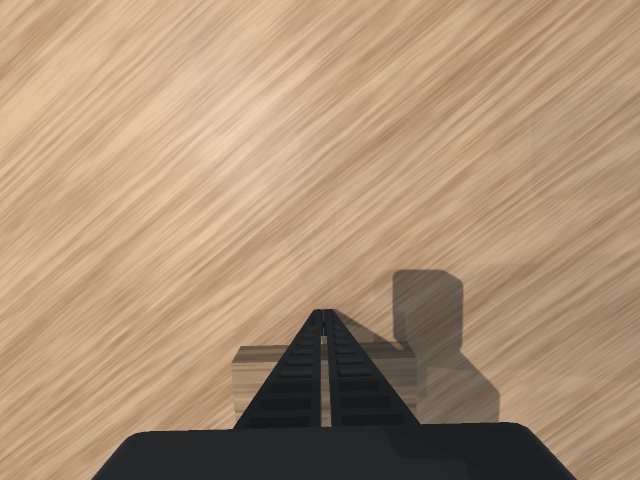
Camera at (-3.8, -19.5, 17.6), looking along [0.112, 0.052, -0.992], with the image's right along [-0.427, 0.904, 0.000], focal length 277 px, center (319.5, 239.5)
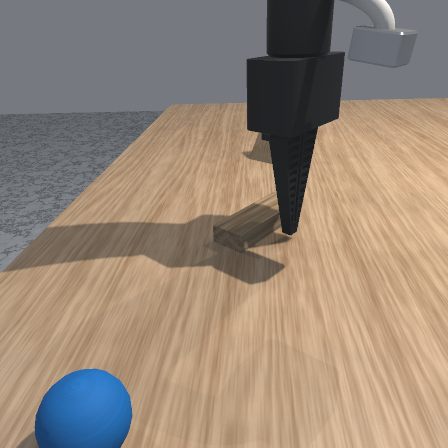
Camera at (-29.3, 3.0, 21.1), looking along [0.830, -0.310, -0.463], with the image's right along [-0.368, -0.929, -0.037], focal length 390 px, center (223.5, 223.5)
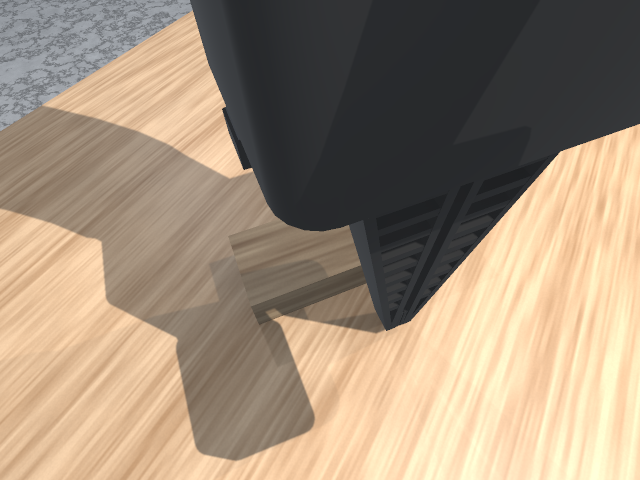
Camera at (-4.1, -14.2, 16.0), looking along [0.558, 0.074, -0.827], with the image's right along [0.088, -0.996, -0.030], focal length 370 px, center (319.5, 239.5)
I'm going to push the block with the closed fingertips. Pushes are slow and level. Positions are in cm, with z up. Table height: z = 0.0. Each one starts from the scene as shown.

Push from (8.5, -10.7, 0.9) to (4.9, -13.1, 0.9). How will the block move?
It slides, and turns counterclockwise by about 25° (seen from above).

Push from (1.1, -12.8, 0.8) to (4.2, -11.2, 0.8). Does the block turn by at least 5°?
Yes

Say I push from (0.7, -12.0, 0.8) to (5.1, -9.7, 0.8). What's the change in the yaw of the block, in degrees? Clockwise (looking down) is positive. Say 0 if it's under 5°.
30

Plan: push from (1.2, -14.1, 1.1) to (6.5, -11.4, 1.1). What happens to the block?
It slides, and turns clockwise by about 40° (seen from above).

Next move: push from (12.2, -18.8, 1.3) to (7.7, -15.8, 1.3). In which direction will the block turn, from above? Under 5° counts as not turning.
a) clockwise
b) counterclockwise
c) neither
a

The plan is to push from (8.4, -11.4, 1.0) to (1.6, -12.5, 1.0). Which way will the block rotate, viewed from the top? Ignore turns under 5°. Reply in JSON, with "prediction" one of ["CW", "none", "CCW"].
{"prediction": "CCW"}

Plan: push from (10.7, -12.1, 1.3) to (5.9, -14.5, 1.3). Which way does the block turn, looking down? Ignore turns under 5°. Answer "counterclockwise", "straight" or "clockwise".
straight

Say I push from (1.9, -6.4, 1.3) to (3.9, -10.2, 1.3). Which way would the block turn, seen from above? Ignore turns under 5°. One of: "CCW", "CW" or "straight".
straight

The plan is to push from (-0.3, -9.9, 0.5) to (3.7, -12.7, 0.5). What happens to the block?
It slides, and turns clockwise by about 10° (seen from above).

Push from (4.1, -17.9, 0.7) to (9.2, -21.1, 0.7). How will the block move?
It slides, and turns counterclockwise by about 15° (seen from above).

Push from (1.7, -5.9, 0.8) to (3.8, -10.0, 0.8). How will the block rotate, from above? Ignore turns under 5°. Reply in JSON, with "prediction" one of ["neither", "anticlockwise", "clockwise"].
{"prediction": "neither"}
